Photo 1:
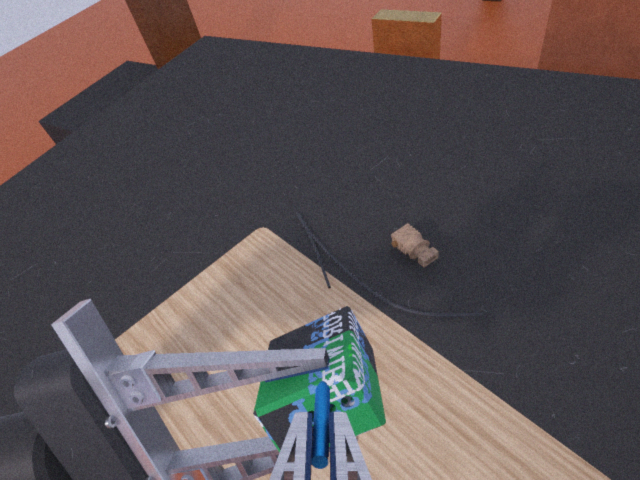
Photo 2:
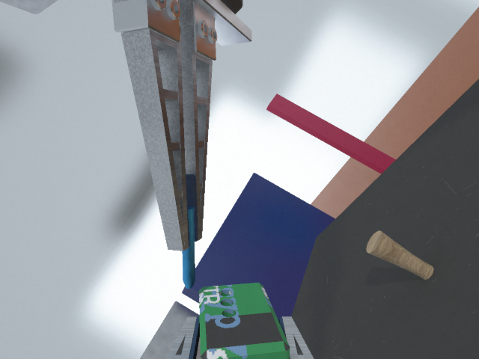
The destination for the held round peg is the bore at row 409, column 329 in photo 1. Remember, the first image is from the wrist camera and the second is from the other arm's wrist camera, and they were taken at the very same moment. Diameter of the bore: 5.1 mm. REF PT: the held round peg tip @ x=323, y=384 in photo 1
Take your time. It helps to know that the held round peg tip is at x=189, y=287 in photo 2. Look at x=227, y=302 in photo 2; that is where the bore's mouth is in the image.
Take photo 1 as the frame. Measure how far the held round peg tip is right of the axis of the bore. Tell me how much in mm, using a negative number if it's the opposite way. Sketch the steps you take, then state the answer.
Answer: Leading end at x=323, y=384, bore at x=329, y=409
Gap along the axis ≈ 5.1 mm
Pushed straight in, it lands at x=323, y=374
Its miss has a component of 6.5 px left
Scale that way ≈ 2.84 px/mm
Offset = 6.5 / 2.84 = 2.3 mm
Answer: -2.3
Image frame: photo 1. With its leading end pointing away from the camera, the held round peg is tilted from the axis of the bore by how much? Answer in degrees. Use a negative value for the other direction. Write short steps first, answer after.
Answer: Leading end at x=323, y=384
30 mm back along its center line: x=319, y=458
If it were straight, that would be at x=322, y=455
The difference has a component of 3.0 px farther from the camera
At about 2.91 px/mm, that's 3.0 / 2.91 = 1.0 mm
Its back end leans asin(1.0 / 30) = 2° that way, so its leading end points closer to the camera
Answer: -2
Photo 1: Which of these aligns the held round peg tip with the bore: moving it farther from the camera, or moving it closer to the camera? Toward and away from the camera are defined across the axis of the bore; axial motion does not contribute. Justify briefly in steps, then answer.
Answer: Photo 1: leading end at x=323, y=384, bore at x=329, y=409
Photo 2: leading end at x=189, y=287, bore at x=227, y=302
Let g be the gap along the axis, d the offset away from photo 1's camera, and s the offset to the right in photo 1
s ≈ -2.3 mm
In photo 1 it looks -7.8 mm out along the axis: 0.65 g + 0.76 d + 0.01 s = -7.8
In photo 2 it looks 6.1 mm out along the axis: 0.87 g - 0.19 d + 0.46 s = 6.1
Solving: g = 5.0 mm, d = -14.6 mm
Answer: Farther
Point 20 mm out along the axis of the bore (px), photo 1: x=330, y=453
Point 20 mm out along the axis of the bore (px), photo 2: x=225, y=251
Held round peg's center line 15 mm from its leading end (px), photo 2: x=188, y=250
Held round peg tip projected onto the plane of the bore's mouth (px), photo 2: x=189, y=299
